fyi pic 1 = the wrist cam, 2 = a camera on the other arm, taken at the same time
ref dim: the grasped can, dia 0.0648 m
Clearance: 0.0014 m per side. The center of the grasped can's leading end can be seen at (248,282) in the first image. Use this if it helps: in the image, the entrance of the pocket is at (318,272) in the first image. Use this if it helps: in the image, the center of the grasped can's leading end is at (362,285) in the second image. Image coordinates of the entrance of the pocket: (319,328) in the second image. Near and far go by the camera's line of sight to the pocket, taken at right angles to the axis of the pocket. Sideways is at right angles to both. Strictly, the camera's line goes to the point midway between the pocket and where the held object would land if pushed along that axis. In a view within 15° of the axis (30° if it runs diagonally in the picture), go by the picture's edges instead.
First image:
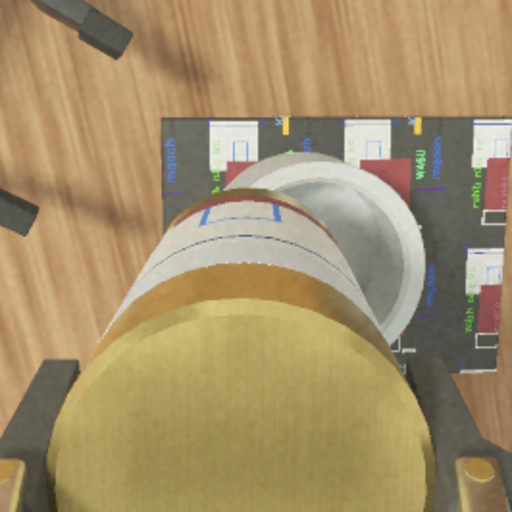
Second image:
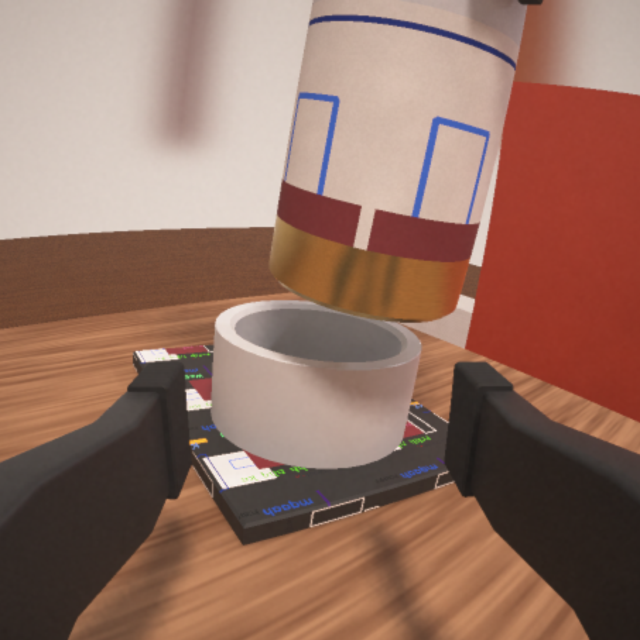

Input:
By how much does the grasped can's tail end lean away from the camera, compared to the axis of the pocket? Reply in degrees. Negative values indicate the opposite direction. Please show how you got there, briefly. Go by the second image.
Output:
If it were straight, the grasped can would be seen about 78° from end-on
It's seen about 73° from end-on
Its tail end leans 78 - 73 = 5° towards the camera, so its leading end points away from the camera
So: -5

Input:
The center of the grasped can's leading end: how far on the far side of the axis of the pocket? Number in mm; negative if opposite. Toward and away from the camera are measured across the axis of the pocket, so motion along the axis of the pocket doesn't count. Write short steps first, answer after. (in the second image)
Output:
The second image: leading end at (362,285), pocket at (319,328)
The first image: leading end at (248,282), pocket at (318,272)
Let g be the gap along the axis, d the offset away from the second image's camera, and s the offset to the right in the second image
s ≈ 13.6 mm
In the second image it looks 16.5 mm out along the axis: 0.95 g + 0.3 d - 0.01 s = 16.5
In the first image it looks -12.0 mm out along the axis: 0.31 g + 0.91 d + 0.27 s = -12.0
Solving: g = 25.7 mm, d = -26.0 mm
So: -26.0

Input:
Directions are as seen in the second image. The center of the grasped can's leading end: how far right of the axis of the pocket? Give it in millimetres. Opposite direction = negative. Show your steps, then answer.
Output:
Leading end at (362,285), pocket at (319,328)
Gap along the axis ≈ 25.6 mm
Pushed straight in, it lands at (352,355)
Its miss has a component of 36.1 px right
Scale that way ≈ 2.65 px/mm
Offset = 36.1 / 2.65 = 13.6 mm
So: 13.6

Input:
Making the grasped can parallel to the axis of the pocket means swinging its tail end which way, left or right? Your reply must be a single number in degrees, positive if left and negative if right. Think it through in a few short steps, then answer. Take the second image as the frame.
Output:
Leading end at (362,285)
50 mm back along its center line: (393,139)
If it were straight, that would be at (382,137)
The difference has a component of 10.6 px right
At about 3.13 px/mm, that's 10.6 / 3.13 = 3.4 mm
Its tail end leans asin(3.4 / 50) = 4° that way, so its leading end points left
So: 4
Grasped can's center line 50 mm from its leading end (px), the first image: (246,330)
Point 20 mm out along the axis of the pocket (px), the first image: (329,286)
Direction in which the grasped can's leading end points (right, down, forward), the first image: [-0.01, -0.19, 0.98]
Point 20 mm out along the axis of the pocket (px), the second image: (325,280)
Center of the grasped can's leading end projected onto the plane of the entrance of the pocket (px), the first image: (240,264)

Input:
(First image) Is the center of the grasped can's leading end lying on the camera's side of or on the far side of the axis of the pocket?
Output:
Camera's side

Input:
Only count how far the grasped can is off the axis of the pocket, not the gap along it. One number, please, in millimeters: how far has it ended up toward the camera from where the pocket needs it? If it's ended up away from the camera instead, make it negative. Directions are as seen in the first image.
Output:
+18.2 mm
